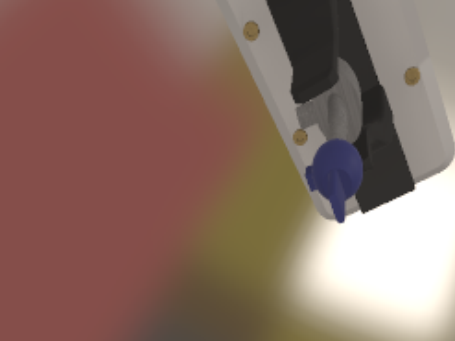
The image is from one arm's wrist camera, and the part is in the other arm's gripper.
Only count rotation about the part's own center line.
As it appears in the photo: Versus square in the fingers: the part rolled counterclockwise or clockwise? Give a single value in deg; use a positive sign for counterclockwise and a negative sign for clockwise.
-6.0
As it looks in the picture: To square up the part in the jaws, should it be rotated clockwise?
no
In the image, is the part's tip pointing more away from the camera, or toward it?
toward
